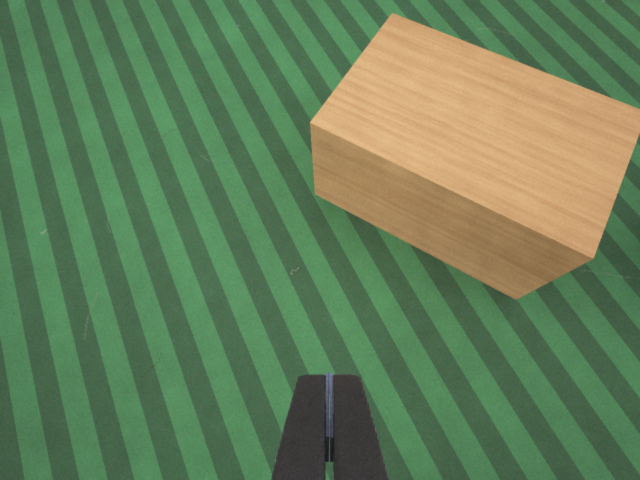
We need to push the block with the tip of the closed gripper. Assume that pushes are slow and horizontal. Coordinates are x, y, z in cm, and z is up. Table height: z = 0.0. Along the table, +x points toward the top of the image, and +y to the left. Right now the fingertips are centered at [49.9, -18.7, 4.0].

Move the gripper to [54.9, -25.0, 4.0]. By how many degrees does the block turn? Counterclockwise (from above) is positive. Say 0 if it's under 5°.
15
